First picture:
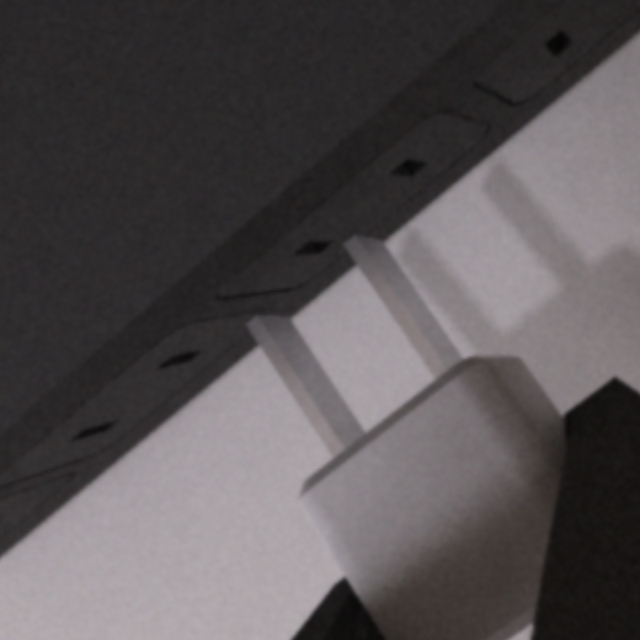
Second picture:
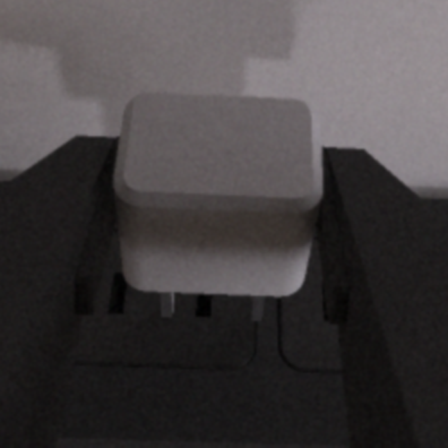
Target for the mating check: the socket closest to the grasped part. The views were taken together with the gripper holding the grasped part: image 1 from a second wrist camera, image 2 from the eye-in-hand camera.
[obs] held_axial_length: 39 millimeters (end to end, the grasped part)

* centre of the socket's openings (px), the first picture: (361, 208)
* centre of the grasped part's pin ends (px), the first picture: (312, 278)
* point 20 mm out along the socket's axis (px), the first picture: (482, 369)
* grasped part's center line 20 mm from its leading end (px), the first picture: (425, 446)
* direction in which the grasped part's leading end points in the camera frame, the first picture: [-0.57, -0.80, 0.17]
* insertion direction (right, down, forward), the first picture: [-0.60, -0.80, 0.05]
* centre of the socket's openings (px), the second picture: (161, 294)
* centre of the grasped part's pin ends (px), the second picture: (212, 298)
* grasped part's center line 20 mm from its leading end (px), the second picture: (216, 228)
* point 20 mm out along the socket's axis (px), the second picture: (159, 209)
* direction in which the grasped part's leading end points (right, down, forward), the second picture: [-0.07, 0.68, 0.73]
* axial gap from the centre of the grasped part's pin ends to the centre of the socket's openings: 3 mm
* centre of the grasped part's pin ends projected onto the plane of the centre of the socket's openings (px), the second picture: (212, 309)
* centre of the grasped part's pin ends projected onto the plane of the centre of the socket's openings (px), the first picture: (296, 256)
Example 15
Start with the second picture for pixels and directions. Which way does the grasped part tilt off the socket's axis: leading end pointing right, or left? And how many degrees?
0°
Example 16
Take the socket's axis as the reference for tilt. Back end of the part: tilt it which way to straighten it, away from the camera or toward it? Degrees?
Away from the camera, 7°
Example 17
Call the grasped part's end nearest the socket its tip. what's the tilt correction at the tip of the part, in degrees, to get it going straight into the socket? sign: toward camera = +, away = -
+7°
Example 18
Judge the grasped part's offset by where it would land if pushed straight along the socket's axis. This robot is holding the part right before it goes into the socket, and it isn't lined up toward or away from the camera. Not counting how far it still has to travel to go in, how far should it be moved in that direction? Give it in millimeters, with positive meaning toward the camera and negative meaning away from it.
-3 mm
